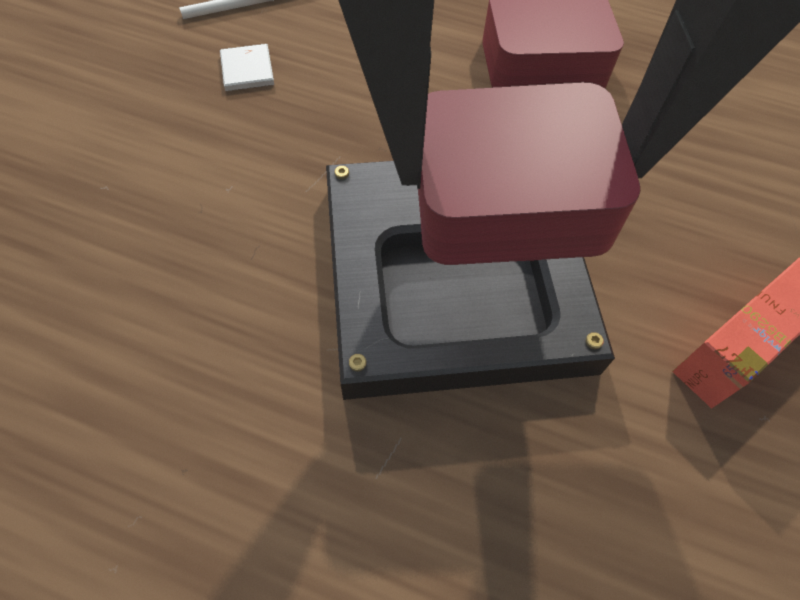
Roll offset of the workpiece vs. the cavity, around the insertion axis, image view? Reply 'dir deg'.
cw 3
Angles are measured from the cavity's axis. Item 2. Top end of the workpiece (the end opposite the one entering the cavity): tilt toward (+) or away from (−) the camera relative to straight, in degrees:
2°
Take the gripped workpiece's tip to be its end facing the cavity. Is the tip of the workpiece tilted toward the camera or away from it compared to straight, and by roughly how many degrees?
Away from the camera, 2°
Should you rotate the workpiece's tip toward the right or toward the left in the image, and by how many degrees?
Toward the left, 2°
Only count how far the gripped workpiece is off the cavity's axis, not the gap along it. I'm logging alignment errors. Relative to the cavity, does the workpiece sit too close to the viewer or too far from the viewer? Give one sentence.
It sits too far from the viewer.
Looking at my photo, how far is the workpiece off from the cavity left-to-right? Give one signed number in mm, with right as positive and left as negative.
+6.9 mm
